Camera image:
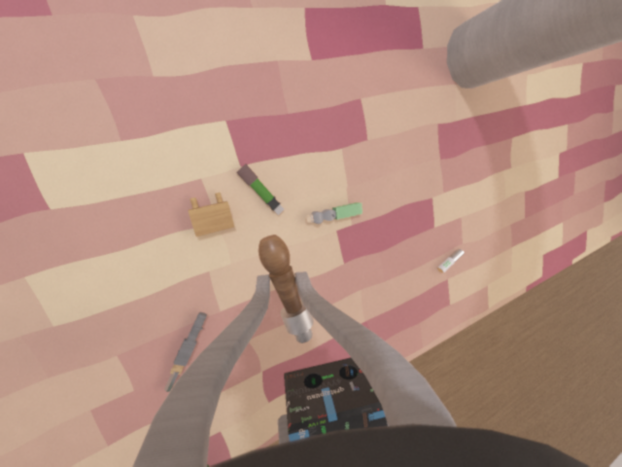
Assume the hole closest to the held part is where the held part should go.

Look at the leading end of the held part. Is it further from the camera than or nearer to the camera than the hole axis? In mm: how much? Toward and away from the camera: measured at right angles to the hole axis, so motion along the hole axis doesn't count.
0.9 mm nearer

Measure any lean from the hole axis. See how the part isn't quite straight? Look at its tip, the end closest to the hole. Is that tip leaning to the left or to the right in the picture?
Right

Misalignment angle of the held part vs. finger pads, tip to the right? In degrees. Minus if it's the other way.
16
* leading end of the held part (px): [304, 337]
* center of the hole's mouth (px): [313, 380]
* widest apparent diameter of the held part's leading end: 17 px
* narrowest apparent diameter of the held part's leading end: 10 px
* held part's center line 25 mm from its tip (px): [290, 299]
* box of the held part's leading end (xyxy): [296, 331, 312, 343]
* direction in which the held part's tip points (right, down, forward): [0.30, 0.92, 0.25]
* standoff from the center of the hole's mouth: 30.6 mm
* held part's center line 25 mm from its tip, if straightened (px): [297, 297]
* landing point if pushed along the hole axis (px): [312, 381]
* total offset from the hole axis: 1.0 mm
